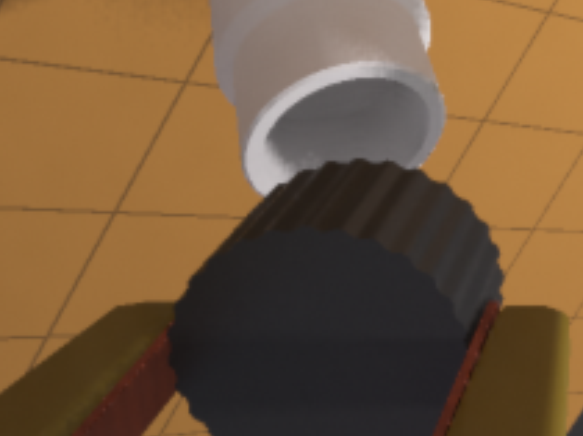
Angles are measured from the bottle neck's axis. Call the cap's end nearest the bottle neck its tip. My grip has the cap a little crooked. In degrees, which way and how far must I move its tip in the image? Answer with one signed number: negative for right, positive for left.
29.2°
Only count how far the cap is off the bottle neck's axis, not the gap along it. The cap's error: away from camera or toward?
Toward the camera.
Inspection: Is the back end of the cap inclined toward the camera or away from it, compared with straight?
The back end is inclined 18.6° toward the camera.
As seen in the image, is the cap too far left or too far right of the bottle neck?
Too far left
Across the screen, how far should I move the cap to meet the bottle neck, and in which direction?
0.9 mm to the right
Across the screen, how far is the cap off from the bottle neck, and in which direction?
0.9 mm to the left
